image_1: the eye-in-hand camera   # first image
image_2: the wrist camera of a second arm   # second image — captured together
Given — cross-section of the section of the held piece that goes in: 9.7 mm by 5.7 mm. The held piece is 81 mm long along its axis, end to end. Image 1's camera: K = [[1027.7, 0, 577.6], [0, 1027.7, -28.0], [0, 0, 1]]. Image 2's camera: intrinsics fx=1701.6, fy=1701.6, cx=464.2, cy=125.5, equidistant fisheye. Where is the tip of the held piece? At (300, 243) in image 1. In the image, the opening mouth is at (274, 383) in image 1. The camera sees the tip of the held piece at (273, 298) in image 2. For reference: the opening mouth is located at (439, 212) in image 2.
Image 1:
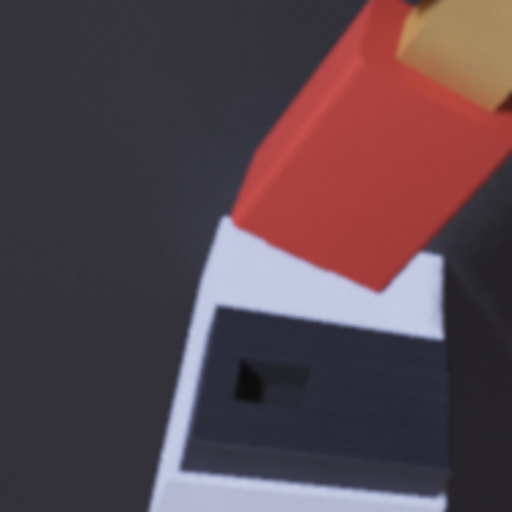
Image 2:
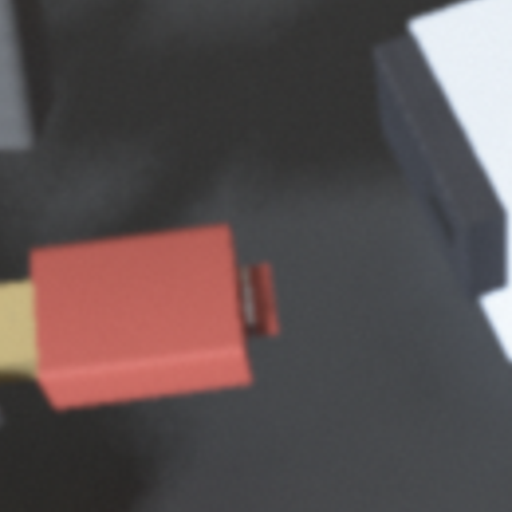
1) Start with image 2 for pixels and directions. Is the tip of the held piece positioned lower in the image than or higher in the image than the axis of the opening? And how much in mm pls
lower, 4 mm

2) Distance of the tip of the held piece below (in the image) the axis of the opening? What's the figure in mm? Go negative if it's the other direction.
4

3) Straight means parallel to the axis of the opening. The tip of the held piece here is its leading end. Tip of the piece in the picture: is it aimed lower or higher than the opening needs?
lower

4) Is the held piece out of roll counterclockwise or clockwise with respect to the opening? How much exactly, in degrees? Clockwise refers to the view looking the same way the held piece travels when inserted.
clockwise, 7 degrees

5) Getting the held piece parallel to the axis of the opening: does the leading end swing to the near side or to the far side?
far side

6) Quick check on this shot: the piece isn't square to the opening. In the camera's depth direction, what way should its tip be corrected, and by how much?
Away from the camera, 6°
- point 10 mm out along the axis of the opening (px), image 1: (291, 343)
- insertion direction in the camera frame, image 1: [-0.39, 0.79, 0.48]
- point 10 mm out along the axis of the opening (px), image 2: (382, 233)
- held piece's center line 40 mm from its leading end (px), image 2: (26, 331)
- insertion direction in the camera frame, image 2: [0.92, -0.33, 0.21]
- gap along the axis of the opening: 30 mm
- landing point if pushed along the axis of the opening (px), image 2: (448, 234)
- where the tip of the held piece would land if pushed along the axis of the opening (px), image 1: (249, 375)

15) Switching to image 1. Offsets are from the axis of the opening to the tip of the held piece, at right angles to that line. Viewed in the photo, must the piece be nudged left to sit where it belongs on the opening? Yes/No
No
